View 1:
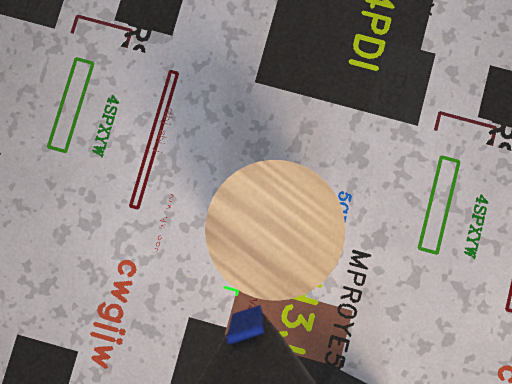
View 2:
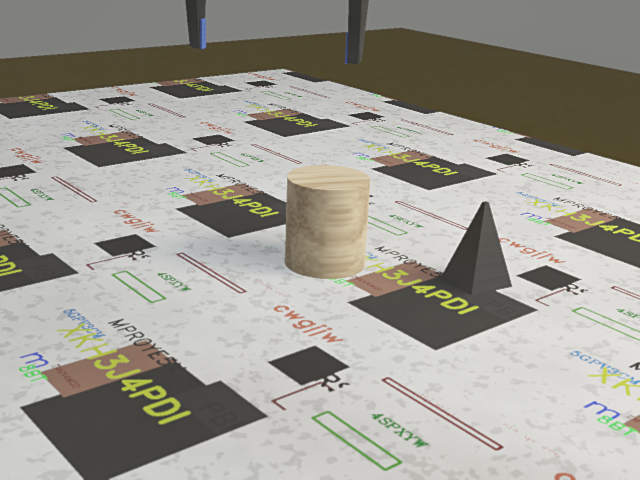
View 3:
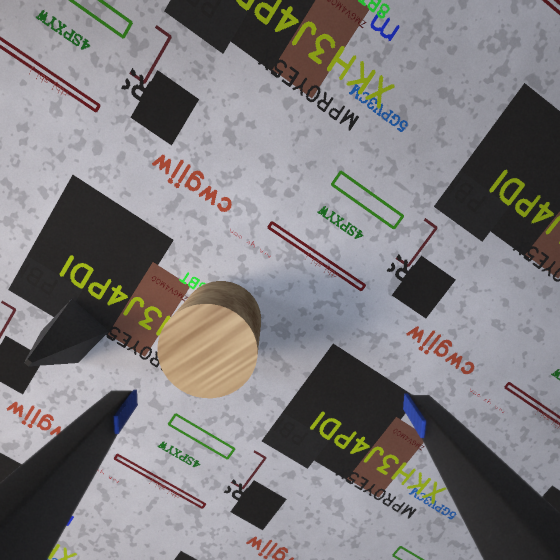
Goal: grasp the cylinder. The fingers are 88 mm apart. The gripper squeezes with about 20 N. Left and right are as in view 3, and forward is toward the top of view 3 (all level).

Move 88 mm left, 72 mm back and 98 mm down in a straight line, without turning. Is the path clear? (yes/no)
yes
